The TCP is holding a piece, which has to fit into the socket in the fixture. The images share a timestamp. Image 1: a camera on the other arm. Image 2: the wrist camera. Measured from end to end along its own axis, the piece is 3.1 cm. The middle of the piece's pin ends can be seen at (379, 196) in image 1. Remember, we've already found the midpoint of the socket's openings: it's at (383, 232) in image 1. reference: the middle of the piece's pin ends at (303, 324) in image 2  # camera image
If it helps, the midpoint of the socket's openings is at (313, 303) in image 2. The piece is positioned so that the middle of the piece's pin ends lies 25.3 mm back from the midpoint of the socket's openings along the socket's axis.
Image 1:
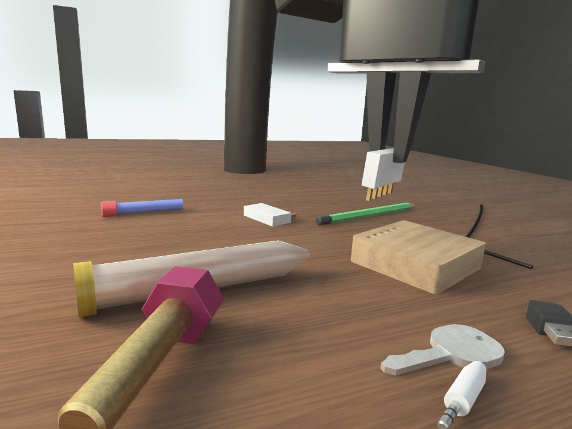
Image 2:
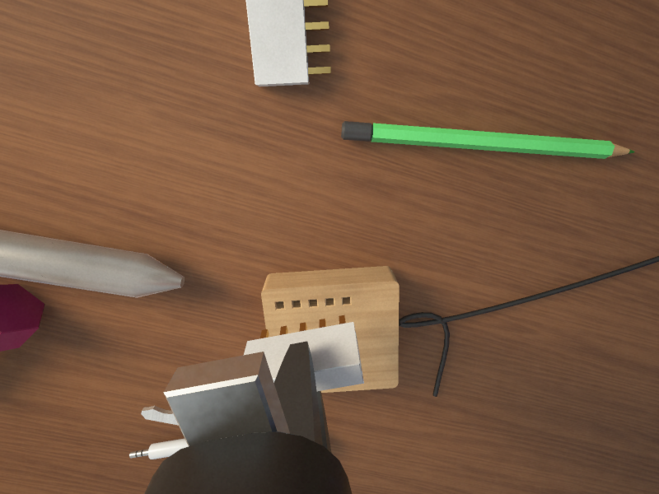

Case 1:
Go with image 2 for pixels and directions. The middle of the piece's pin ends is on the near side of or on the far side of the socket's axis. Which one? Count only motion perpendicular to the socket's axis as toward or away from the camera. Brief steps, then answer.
Image 2: leading end at (303, 324), socket at (313, 303)
Image 1: leading end at (379, 196), socket at (383, 232)
Let g be the gap along the axis, d the offset away from image 2's camera, and s the offset to the right in image 2
s ≈ -3.8 mm
In image 2 it looks 8.7 mm out along the axis: 0.49 g + 0.87 d + 0.02 s = 8.7
In image 1 it looks 24.1 mm out along the axis: 0.96 g - 0.18 d + 0.23 s = 24.1
Solving: g = 25.2 mm, d = -4.1 mm
=> near side
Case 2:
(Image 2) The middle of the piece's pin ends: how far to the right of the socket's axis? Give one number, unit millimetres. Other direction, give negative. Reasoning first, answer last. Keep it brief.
Leading end at (303, 324), socket at (313, 303)
Gap along the axis ≈ 25.3 mm
Pushed straight in, it lands at (305, 295)
Its miss has a component of 7.9 px left
Scale that way ≈ 2.1 px/mm
Offset = 7.9 / 2.1 = 3.8 mm
=> -3.8
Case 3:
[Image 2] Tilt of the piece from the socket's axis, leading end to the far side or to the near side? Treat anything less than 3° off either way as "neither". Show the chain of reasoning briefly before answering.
Leading end at (303, 324)
10 mm back along its center line: (302, 341)
If it were straight, that would be at (302, 339)
The difference has a component of 1.9 px to the far side
At about 2.23 px/mm, that's 1.9 / 2.23 = 0.9 mm
Its rear end leans asin(0.9 / 10) = 5° that way, so its leading end points to the near side
=> near side
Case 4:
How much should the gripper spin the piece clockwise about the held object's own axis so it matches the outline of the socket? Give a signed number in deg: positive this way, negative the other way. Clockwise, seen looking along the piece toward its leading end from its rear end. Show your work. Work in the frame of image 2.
Across its leading end, its midline runs from (262, 332) to (345, 317)
Matched to the socket, that would run from (261, 327) to (345, 322)
So it's rolled about 8° counterclockwise
=> 8
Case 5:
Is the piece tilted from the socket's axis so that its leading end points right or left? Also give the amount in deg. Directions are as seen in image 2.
left, 1°
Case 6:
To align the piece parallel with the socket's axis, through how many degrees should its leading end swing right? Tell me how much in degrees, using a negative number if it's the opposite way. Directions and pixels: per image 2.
1
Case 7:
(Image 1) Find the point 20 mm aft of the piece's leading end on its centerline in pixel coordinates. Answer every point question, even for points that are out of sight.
(385, 167)
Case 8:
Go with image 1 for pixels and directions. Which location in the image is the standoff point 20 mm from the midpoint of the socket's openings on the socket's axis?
(386, 204)
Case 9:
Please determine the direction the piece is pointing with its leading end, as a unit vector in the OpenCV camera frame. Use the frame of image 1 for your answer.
[-0.11, 0.94, 0.33]
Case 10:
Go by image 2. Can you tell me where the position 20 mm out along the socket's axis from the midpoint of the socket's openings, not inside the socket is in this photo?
(312, 326)
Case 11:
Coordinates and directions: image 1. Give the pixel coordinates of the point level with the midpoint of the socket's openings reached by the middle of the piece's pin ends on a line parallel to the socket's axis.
(375, 231)
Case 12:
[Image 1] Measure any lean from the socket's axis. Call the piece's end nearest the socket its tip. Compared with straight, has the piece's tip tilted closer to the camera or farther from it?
Farther from the camera.
